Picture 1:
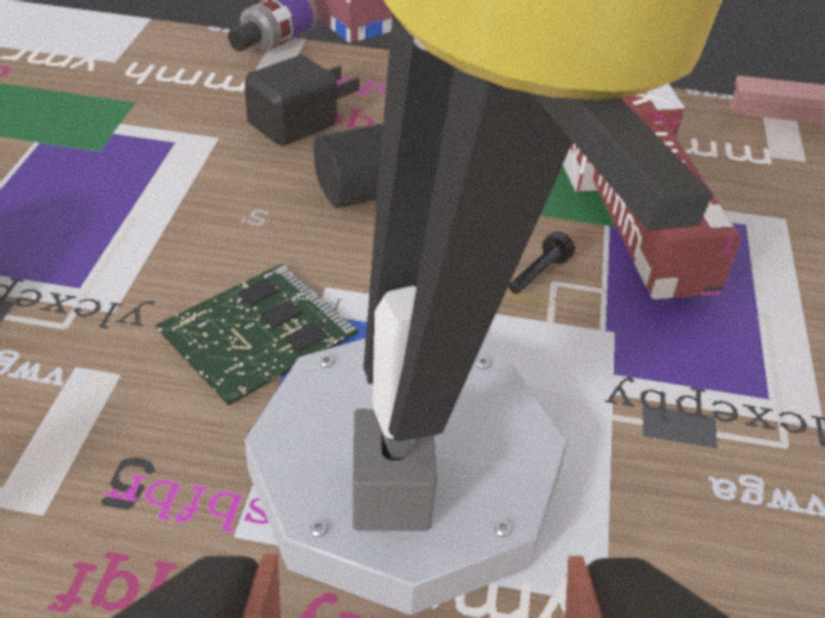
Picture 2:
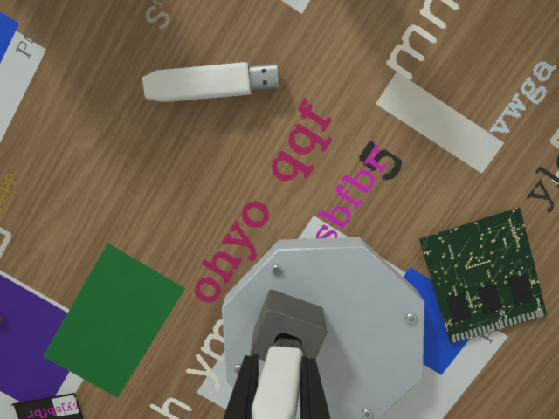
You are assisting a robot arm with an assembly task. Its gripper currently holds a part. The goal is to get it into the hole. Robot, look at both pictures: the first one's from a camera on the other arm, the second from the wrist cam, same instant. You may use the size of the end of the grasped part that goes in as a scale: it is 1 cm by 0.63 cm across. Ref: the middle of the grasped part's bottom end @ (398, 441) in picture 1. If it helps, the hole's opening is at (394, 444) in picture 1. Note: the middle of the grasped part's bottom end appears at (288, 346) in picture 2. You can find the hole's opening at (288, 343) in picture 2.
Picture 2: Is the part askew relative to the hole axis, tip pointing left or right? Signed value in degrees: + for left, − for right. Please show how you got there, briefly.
Tip at (288, 346)
30 mm back along its center line: (279, 388)
If it were straight, that would be at (287, 392)
The difference has a component of 8.3 px left
At about 3.13 px/mm, that's 8.3 / 3.13 = 2.7 mm
Its tail end leans asin(2.7 / 30) = 5° that way, so its tip points right
Final answer: -5
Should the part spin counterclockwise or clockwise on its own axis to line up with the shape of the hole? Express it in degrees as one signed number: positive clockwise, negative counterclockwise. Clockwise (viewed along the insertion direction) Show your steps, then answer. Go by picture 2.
Across its tip, its midline runs from (275, 345) to (301, 347)
Matched to the hole, that would run from (275, 341) to (300, 351)
So it's rolled about 18° counterclockwise
Final answer: 18
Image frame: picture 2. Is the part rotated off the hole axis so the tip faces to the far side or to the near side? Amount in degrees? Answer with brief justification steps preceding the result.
If it were straight, the part would be seen about 28° from end-on
It's seen about 26° from end-on
Its tail end leans 28 - 26 = 2° to the near side, so its tip points to the far side
Final answer: Far side, 2°
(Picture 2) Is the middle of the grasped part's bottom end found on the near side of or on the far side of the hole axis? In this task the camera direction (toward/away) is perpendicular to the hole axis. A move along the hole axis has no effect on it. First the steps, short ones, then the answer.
Picture 2: tip at (288, 346), hole at (288, 343)
Picture 1: tip at (398, 441), hole at (394, 444)
Let g be the gap along the axis, d the offset away from picture 2's camera, and s the offset to the right in picture 2
s ≈ 0.0 mm
In picture 2 it looks 1.2 mm out along the axis: 0.46 g + 0.89 d = 1.2
In picture 1 it looks 1.0 mm across the axis (right is positive): 0.92 d - 0.4 s = 1.0
Solving: g = 0.5 mm, d = 1.1 mm
Final answer: Far side
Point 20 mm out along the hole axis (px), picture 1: (397, 392)
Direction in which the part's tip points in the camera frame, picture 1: [-0.05, 0.66, 0.75]
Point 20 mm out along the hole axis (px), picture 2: (287, 371)
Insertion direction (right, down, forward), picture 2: [0.02, -0.21, 0.98]
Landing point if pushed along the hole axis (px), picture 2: (288, 345)
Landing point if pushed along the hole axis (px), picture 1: (398, 443)
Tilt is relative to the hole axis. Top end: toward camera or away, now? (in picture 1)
toward
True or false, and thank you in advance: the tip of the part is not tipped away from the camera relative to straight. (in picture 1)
False
